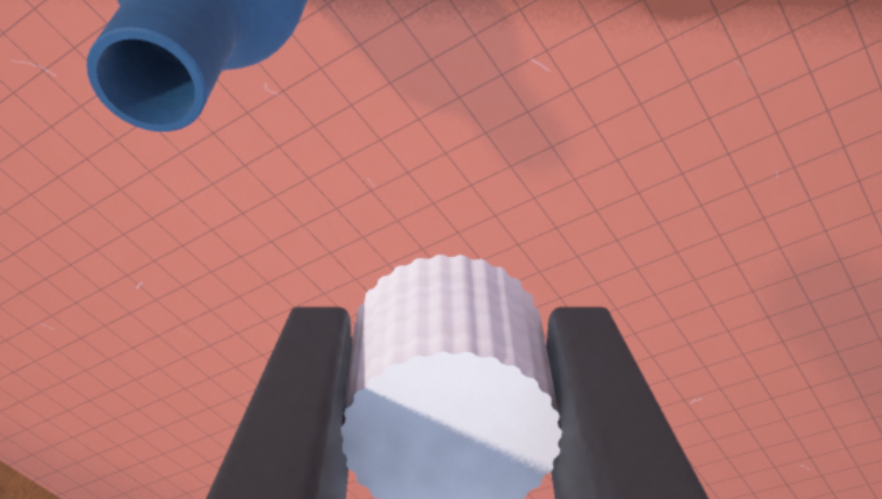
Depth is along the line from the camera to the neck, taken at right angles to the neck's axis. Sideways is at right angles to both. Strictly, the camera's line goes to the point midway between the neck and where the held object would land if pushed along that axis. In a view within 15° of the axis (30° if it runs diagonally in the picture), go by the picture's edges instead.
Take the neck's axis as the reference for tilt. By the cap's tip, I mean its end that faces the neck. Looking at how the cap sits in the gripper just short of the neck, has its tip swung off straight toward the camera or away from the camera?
Its tip has swung 14° away from the camera.

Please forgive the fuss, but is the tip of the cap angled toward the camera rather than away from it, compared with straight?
No

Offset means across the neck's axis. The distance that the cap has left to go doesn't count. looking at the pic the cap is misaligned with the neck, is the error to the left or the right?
to the right
